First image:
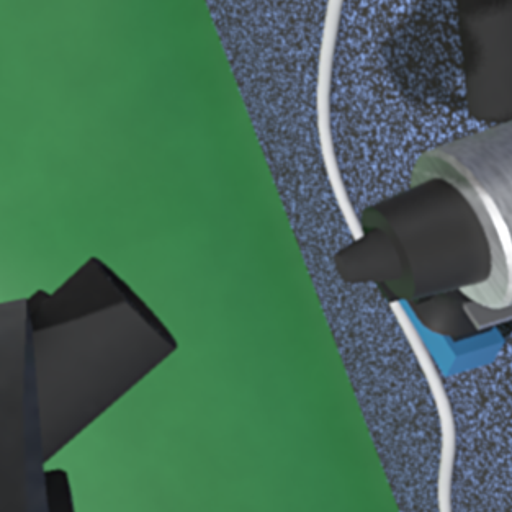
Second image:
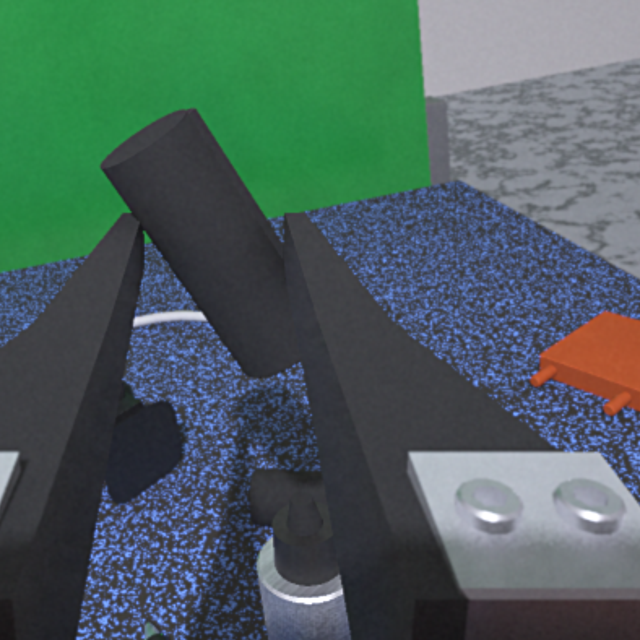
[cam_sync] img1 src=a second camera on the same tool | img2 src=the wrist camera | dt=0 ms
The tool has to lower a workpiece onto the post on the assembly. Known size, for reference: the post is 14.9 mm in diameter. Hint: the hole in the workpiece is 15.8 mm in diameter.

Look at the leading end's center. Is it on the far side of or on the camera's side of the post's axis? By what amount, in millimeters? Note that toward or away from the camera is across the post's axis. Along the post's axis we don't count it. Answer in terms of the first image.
far side, 13 mm
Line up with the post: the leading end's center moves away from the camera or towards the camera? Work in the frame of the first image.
towards
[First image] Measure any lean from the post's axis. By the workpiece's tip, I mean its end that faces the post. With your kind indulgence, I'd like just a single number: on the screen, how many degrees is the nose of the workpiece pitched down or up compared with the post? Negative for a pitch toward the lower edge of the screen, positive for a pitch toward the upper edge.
+22.5°
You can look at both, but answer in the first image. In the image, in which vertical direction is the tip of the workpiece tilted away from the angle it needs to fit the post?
Up
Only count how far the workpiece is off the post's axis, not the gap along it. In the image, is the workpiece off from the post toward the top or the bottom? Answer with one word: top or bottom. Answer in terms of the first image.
top
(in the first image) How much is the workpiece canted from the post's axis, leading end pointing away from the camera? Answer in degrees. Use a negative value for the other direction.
-7.2
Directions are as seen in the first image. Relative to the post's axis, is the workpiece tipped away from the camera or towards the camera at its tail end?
away
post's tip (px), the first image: (341, 268)
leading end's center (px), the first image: (135, 300)
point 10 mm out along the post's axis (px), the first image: (268, 293)
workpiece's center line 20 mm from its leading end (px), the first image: (45, 380)
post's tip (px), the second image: (301, 498)
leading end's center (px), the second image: (282, 345)
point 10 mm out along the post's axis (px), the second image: (295, 456)
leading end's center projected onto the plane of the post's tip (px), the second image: (297, 455)
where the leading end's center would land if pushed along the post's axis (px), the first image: (303, 241)
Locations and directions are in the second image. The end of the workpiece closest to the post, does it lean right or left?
It leans right.
